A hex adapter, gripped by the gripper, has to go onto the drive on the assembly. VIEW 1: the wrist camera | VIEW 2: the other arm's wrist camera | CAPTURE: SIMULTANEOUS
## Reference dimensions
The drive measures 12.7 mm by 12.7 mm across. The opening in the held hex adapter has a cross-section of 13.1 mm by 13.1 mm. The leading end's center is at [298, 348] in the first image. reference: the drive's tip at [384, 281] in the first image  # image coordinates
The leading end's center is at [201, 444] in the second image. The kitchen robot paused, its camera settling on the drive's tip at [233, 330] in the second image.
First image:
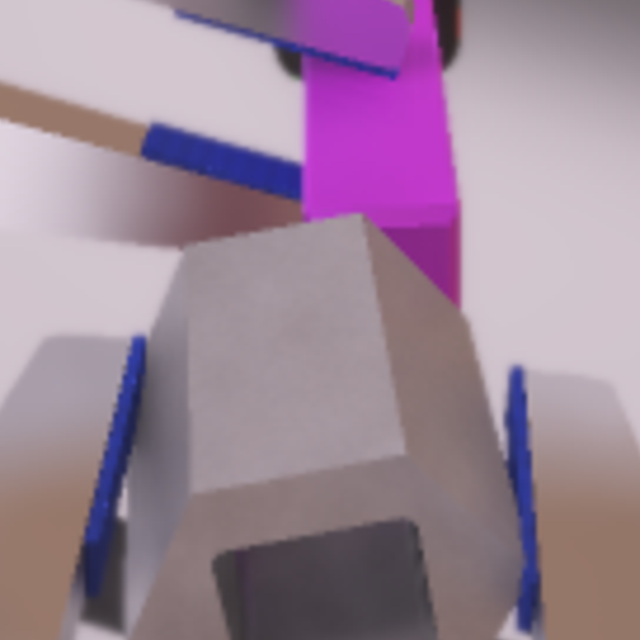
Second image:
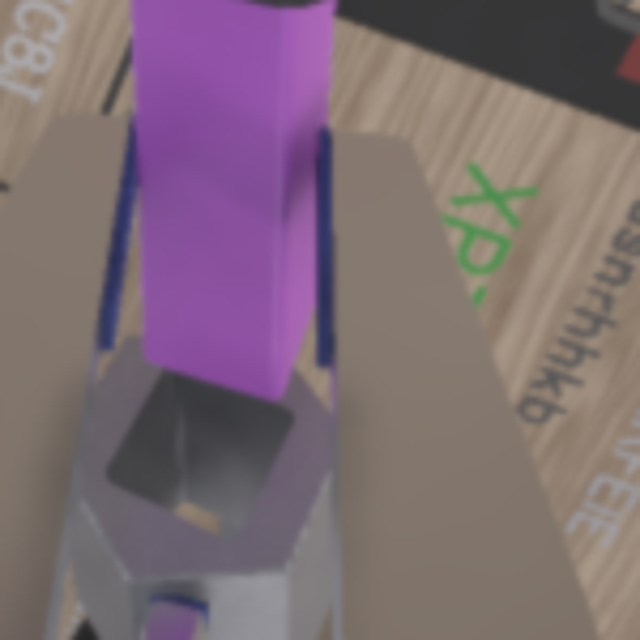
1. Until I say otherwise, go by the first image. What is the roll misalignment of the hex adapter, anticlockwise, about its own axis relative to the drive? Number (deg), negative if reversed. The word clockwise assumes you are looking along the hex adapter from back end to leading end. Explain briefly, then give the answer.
Across its leading end, its midline runs from [140, 378] to [457, 318]
Matched to the drive, that would run from [137, 361] to [458, 335]
So it's rolled about 7° anticlockwise
Answer: 7

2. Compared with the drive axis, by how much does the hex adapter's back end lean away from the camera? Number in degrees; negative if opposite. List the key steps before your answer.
If it were straight, the hex adapter would be seen about 39° from end-on
It's seen about 39° from end-on
Its back end leans 39 - 39 = 0°
Answer: 0

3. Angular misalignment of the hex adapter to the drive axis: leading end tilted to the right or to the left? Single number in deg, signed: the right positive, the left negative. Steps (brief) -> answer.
Leading end at [298, 348]
20 mm back along its center line: [320, 540]
If it were straight, that would be at [297, 541]
The difference has a component of 23.2 px to the right
At about 14.98 px/mm, that's 23.2 / 14.98 = 1.5 mm
Its back end leans asin(1.5 / 20) = 4° that way, so its leading end points to the left
Answer: -4
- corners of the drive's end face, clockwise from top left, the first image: [316, 227], [450, 223], [450, 332], [320, 336]
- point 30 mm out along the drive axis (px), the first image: [402, 561]
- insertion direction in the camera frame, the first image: [-0.01, -0.43, 0.90]
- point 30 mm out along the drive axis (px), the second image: [231, 523]
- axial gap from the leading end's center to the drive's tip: 7.4 mm
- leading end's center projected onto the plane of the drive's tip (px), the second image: [200, 393]
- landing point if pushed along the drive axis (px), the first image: [299, 289]

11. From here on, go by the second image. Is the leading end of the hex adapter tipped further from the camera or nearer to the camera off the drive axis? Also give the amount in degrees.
4° nearer

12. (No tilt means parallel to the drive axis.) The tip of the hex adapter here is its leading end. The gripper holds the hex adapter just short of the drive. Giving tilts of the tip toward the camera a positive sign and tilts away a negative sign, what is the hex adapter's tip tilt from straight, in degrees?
+4°
